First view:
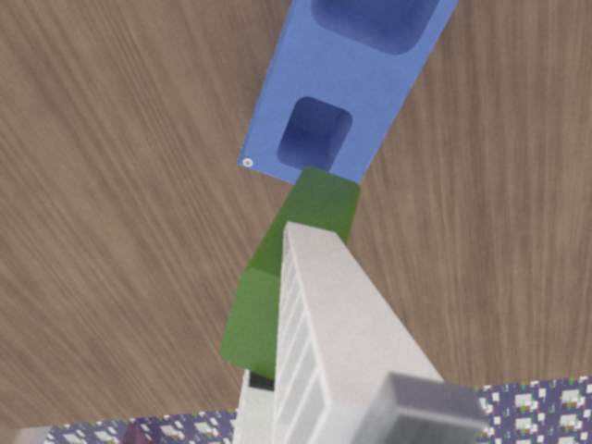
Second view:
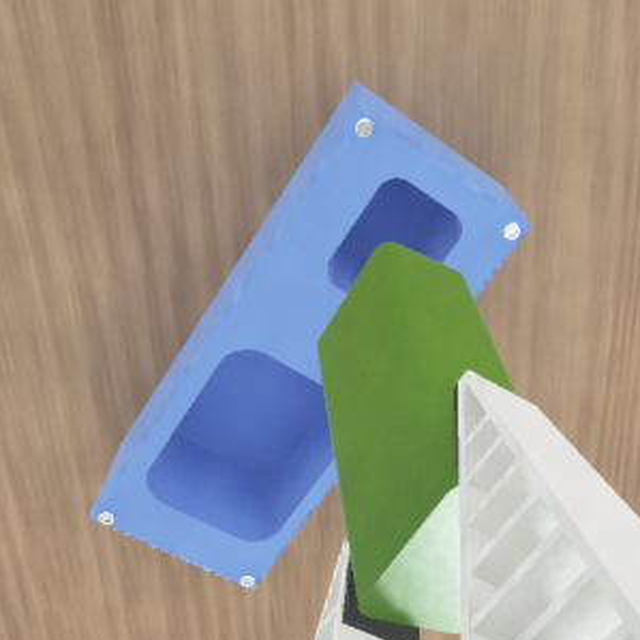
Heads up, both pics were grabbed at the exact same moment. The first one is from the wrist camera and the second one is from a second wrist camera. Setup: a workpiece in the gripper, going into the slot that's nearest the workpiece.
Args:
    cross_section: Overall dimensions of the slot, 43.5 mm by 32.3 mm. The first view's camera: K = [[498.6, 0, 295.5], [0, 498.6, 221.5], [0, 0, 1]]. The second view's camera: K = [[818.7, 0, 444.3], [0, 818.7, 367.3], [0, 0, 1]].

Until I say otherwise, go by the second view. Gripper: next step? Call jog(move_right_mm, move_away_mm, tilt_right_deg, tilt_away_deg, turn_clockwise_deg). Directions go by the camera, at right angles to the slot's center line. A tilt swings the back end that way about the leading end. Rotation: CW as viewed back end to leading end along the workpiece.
jog(4.6, 4.1, -4, -13, 5)
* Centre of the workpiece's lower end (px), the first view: [320, 211]
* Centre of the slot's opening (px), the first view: [313, 138]
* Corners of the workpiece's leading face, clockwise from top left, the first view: [303, 163], [364, 185], [335, 256], [280, 236]
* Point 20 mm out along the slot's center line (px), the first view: [311, 156]
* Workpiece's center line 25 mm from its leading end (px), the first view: [309, 238]
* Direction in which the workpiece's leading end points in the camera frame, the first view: [0.22, -0.45, 0.87]
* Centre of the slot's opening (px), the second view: [394, 250]
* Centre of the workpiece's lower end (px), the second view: [390, 315]
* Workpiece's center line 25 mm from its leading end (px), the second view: [407, 373]
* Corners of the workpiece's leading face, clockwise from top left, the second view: [382, 236], [472, 277], [397, 383], [310, 352]
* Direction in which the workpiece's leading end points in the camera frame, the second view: [-0.22, -0.61, 0.76]
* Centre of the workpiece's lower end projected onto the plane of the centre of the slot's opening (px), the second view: [378, 241]
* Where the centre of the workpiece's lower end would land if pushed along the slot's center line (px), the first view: [324, 141]

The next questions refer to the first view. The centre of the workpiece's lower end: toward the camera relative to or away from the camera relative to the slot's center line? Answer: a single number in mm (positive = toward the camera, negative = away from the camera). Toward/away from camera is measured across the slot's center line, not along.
-1.6

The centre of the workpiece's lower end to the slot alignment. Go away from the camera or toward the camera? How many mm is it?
Toward, 1.6 mm
